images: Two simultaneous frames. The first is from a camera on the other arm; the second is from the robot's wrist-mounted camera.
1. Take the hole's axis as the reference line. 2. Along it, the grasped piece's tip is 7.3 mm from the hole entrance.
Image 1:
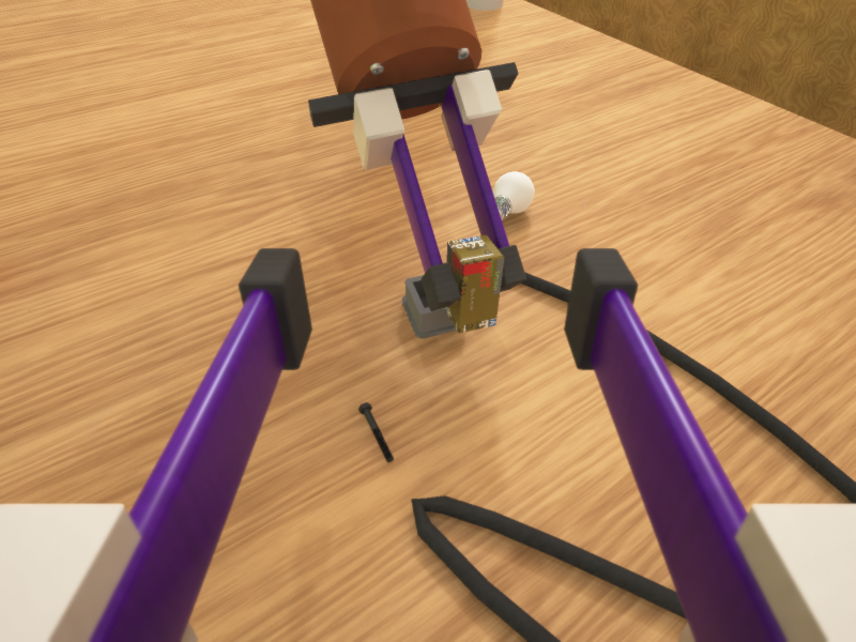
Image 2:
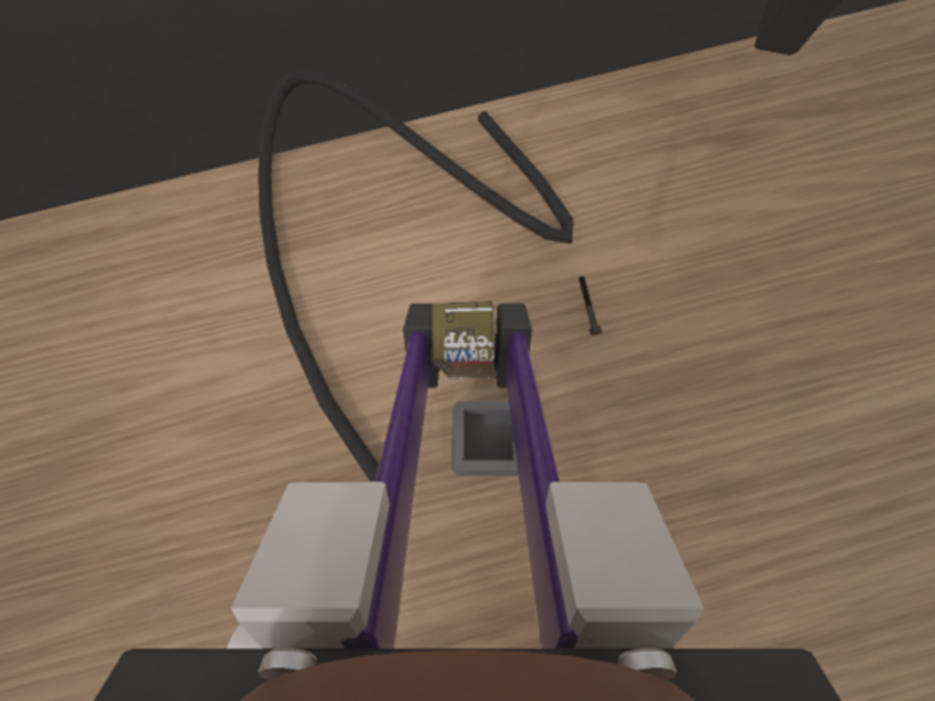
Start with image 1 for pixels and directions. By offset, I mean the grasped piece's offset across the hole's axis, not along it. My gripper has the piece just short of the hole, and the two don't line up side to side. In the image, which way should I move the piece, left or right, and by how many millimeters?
Left, 15.3 mm
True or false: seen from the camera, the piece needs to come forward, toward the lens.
False
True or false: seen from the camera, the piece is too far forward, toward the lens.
True
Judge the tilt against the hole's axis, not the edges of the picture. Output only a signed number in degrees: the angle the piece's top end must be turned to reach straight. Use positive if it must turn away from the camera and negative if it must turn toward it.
-7
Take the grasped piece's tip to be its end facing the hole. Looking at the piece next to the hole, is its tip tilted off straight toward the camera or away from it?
Its tip is tilted off toward the camera.
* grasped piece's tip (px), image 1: (469, 318)
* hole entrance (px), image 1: (436, 290)
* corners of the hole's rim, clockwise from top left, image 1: (412, 282), (448, 274), (461, 299), (424, 308)
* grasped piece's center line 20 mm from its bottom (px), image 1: (472, 280)
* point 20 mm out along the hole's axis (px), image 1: (437, 257)
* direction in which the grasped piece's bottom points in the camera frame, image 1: [-0.02, 0.76, 0.65]
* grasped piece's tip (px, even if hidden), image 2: (472, 355)
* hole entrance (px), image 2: (488, 434)
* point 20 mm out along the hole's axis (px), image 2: (488, 428)
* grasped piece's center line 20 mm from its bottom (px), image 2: (467, 343)
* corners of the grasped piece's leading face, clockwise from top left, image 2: (451, 336), (493, 335), (494, 376), (451, 377)
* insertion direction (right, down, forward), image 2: [0.05, 0.32, 0.95]
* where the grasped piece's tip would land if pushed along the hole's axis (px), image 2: (473, 361)
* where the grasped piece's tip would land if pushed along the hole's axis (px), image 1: (468, 329)
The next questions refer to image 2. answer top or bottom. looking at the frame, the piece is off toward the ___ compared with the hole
top
